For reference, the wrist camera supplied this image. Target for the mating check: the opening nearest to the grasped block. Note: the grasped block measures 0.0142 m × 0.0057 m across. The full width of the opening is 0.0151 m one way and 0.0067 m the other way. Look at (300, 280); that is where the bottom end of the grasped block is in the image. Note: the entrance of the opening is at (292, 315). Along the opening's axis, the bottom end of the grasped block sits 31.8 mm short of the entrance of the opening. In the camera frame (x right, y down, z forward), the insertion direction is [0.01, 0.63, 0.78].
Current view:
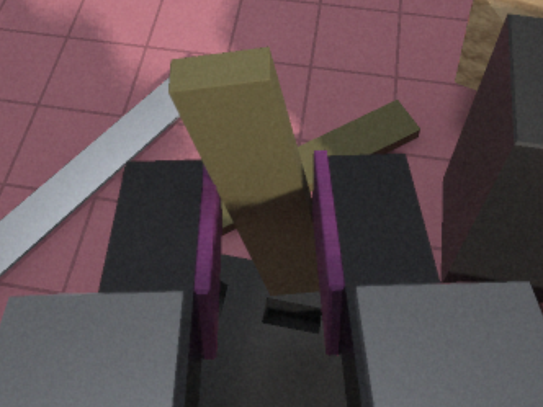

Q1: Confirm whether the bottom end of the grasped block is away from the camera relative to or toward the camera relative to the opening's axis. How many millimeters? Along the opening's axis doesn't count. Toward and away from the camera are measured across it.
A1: 2.0 mm toward
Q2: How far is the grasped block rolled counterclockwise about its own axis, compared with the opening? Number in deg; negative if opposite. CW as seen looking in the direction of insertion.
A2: 12.6
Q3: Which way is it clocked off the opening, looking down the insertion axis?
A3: Counterclockwise
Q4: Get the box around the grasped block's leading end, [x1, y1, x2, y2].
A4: [269, 265, 333, 296]
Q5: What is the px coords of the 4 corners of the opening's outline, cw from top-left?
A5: (266, 297), (322, 308), (319, 334), (261, 322)
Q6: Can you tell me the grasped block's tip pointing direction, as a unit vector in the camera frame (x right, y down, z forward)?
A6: [0.18, 0.62, 0.76]
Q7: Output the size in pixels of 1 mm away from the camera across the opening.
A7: 3.9
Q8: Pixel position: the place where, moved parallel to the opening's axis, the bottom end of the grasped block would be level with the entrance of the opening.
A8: (297, 324)
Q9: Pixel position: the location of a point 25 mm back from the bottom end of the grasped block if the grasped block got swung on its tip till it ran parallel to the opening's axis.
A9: (304, 236)
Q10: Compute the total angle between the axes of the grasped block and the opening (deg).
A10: 9.4
